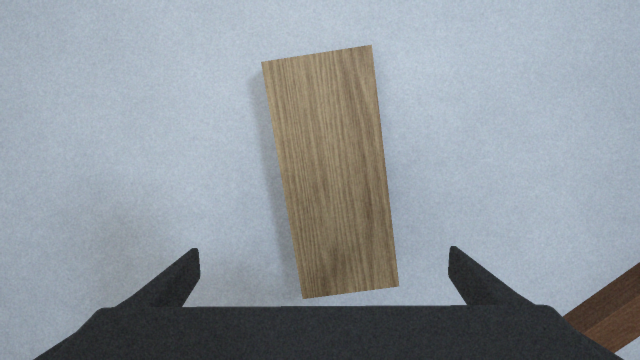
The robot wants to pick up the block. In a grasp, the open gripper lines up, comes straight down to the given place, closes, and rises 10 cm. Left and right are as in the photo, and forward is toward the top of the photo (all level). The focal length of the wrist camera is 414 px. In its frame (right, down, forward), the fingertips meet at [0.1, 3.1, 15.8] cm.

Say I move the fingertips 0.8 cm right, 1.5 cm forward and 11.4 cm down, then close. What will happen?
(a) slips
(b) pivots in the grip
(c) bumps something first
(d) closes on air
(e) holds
e

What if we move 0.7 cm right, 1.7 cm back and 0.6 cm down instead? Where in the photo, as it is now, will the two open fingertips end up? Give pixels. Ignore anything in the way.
[225, 294] and [459, 292]

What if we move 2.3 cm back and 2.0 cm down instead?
[216, 291] and [431, 290]

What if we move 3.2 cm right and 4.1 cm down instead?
[290, 225] and [490, 224]

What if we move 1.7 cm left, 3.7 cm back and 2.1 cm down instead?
[180, 318] and [390, 317]
